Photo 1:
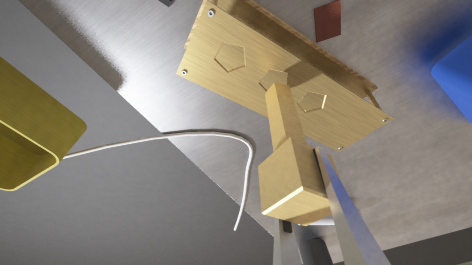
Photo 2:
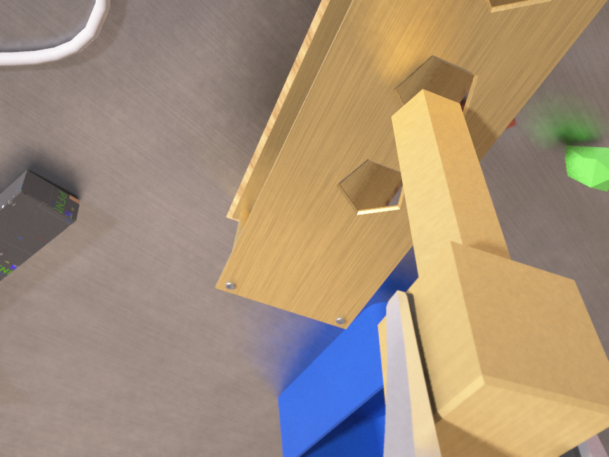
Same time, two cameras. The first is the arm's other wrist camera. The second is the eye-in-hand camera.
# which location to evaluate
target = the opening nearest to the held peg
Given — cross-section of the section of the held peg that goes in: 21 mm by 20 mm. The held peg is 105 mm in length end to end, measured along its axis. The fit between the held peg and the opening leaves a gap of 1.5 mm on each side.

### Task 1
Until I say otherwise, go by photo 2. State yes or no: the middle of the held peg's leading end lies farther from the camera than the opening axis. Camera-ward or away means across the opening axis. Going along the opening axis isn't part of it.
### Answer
Yes
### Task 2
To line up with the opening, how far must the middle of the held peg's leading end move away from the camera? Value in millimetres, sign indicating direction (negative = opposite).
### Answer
-1.8
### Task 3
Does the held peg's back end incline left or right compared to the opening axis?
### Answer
Right
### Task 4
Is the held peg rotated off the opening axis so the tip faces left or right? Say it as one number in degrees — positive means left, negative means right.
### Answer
+3
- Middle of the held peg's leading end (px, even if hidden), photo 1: x=277, y=92
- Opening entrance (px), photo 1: x=274, y=82
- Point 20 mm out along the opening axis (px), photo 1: x=276, y=96
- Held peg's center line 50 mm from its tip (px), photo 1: x=287, y=133
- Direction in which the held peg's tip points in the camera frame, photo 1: [0.01, -0.70, 0.71]
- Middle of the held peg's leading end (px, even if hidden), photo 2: x=425, y=117
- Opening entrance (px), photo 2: x=436, y=94
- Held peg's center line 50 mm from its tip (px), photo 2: x=453, y=228
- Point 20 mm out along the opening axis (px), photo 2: x=442, y=129
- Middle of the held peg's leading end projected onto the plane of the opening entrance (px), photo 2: x=423, y=102
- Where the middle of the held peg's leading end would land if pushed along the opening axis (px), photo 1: x=276, y=86
